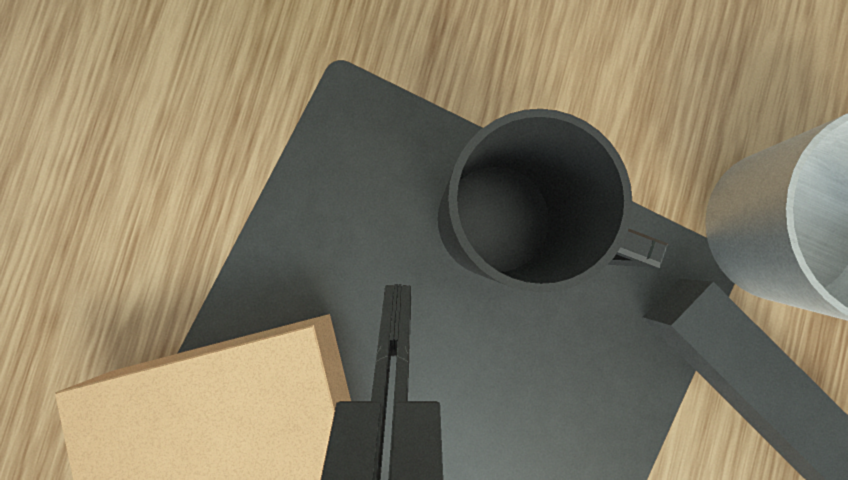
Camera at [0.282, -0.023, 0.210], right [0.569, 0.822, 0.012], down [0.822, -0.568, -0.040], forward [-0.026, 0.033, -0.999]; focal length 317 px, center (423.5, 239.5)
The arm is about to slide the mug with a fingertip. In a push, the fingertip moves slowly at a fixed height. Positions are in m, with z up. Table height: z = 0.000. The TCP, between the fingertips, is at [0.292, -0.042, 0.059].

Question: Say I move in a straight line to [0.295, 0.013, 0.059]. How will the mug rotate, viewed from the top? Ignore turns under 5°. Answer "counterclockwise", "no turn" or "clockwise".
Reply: no turn

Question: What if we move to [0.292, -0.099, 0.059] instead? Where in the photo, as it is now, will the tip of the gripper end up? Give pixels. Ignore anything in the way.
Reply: [299, 361]

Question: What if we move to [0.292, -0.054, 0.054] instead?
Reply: [378, 304]

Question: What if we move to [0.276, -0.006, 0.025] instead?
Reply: [438, 226]

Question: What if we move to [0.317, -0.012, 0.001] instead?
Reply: [463, 286]

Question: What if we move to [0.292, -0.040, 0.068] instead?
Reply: [400, 292]

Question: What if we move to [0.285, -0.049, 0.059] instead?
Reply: [379, 289]

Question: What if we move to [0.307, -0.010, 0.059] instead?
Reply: [471, 279]
